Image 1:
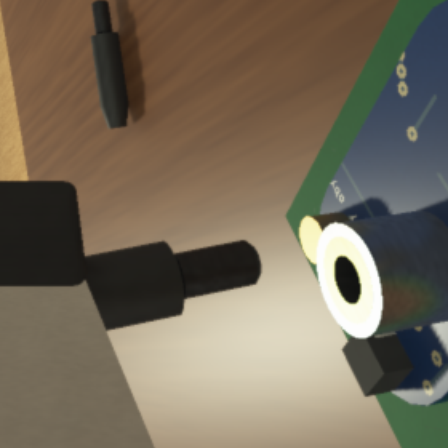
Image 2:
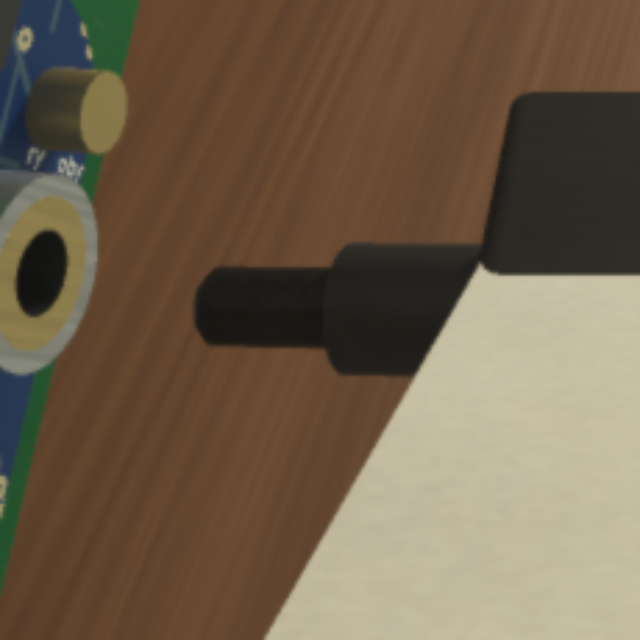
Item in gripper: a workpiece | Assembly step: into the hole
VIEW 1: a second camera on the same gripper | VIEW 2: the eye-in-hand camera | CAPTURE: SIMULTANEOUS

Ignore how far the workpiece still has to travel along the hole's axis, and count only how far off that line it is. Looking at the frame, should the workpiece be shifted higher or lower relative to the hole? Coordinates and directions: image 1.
Lower
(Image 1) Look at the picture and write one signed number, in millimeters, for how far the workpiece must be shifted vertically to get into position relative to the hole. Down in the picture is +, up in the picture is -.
+4.0 mm
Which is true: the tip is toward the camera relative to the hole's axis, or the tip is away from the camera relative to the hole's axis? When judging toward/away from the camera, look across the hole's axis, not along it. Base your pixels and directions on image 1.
Away
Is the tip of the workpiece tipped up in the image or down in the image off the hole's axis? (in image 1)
Up
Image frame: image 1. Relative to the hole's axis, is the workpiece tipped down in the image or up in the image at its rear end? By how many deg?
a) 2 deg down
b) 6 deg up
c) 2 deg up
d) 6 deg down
a
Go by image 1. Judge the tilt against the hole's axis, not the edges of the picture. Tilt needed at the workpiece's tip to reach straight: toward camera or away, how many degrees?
Away, 4°
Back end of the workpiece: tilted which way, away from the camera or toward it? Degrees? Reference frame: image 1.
Away from the camera, 4°
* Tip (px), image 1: (254,261)
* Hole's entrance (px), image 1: (347,279)
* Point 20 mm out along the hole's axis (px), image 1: (199,305)
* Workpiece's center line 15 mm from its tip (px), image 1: (139,284)
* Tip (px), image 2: (206,305)
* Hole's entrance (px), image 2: (41,272)
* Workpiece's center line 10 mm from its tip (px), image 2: (335,308)
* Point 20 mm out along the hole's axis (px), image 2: (296,299)
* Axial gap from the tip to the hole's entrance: 11.2 mm
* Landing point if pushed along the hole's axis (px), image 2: (70,291)
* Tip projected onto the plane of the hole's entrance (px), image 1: (334,247)
